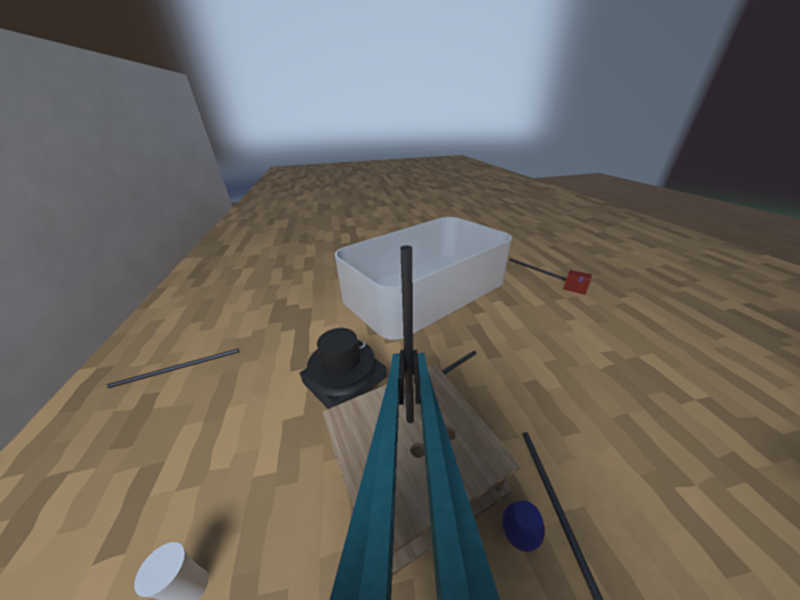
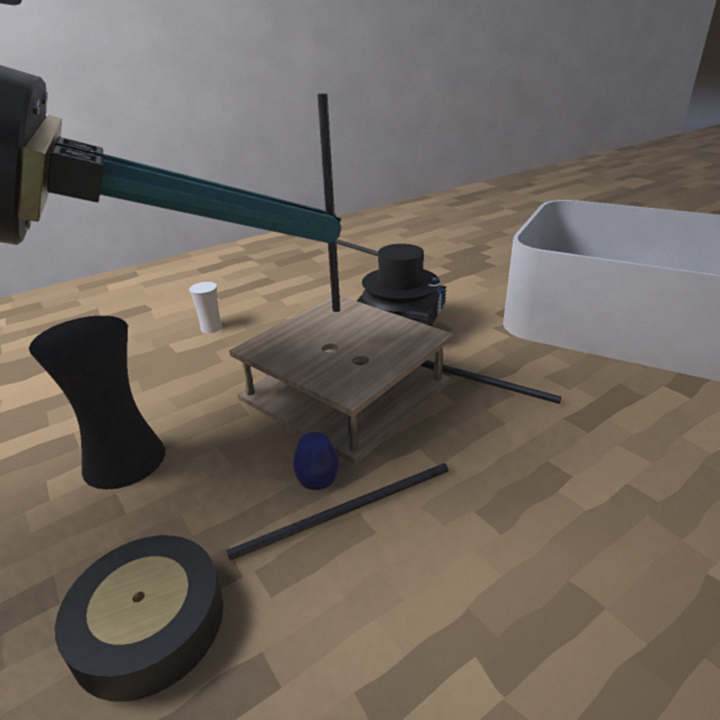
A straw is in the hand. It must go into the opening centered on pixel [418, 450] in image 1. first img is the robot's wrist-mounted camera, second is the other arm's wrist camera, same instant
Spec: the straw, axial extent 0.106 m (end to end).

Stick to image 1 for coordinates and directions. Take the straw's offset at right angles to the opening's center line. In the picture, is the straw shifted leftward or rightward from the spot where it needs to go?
It's shifted leftward.
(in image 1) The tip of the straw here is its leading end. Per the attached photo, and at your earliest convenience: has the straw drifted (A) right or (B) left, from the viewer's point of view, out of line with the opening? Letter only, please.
B
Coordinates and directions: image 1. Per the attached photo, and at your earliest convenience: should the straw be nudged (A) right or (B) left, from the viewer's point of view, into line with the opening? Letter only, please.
A
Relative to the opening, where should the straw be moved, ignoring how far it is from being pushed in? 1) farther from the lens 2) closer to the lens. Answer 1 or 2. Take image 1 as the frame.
2
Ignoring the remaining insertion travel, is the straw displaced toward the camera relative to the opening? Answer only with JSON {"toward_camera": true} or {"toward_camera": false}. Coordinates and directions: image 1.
{"toward_camera": false}
